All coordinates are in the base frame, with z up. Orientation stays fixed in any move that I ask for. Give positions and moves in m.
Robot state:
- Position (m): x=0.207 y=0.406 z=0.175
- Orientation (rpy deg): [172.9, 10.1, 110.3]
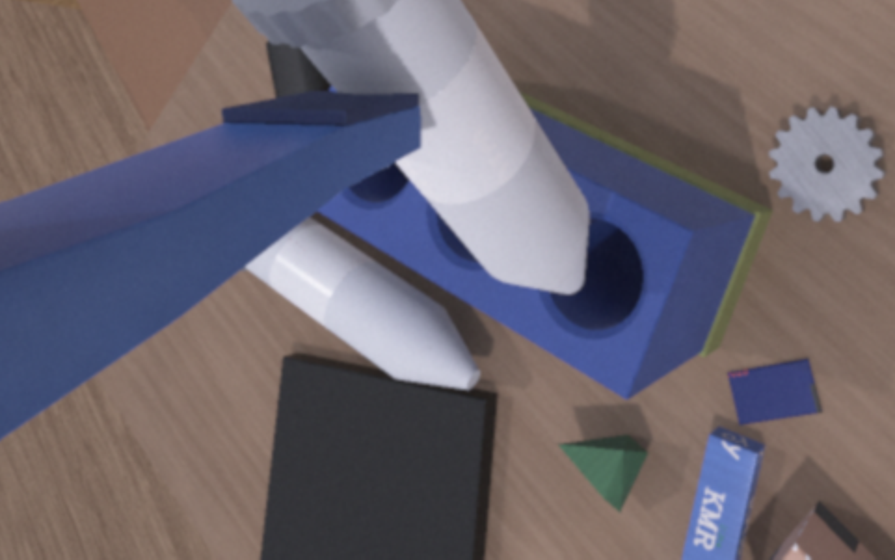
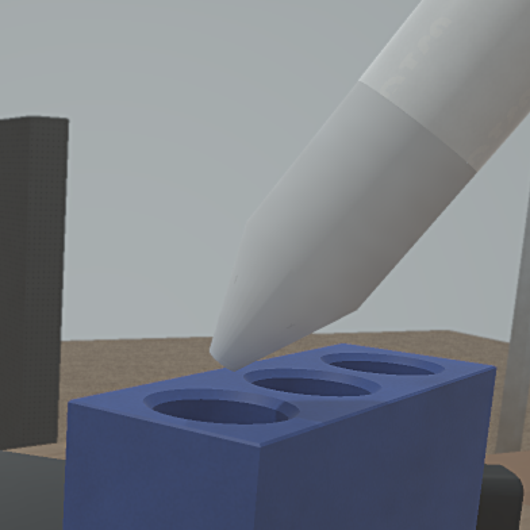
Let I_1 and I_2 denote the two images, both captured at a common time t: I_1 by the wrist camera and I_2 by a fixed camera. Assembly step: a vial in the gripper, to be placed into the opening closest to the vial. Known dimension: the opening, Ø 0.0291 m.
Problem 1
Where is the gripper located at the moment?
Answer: x=0.207 y=0.406 z=0.175

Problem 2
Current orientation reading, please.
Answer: [172.9, 10.1, 110.3]
